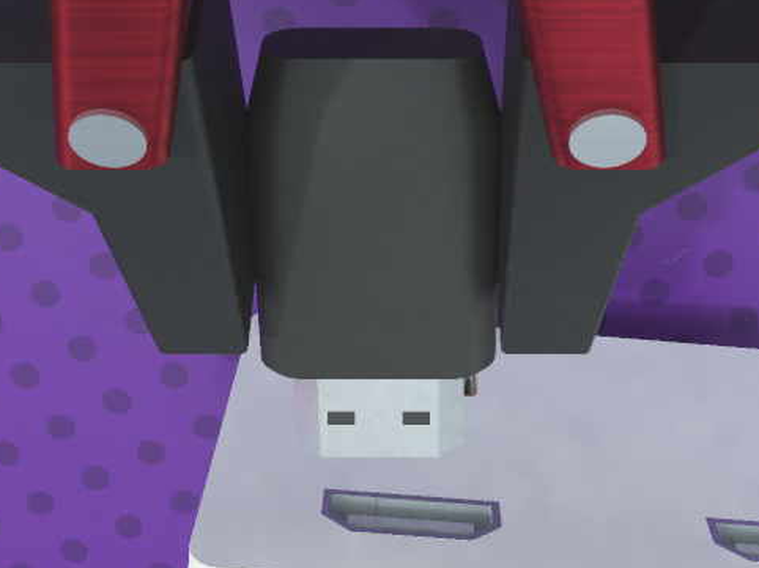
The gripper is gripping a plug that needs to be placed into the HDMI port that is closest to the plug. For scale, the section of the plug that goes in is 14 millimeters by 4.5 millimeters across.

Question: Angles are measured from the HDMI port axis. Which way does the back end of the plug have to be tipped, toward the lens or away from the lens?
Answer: Away from the lens

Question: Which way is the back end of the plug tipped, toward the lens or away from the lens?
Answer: Toward the lens

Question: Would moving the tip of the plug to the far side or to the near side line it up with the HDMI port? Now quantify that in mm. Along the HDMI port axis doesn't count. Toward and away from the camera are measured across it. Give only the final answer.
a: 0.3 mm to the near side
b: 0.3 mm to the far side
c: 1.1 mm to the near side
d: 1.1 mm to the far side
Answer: d

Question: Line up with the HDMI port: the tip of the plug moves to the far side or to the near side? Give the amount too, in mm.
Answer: far side, 1.1 mm

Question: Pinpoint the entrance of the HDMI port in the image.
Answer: [411, 515]

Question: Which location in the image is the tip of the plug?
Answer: [380, 442]

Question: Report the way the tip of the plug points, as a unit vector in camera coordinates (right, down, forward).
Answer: [0.00, 0.88, 0.48]

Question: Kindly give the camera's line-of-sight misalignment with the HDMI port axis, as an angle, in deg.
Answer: 57°

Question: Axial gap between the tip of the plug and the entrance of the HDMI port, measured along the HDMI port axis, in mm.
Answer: 7.7 mm

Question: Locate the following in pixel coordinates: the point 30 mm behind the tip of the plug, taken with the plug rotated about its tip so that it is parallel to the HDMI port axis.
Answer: [411, 104]
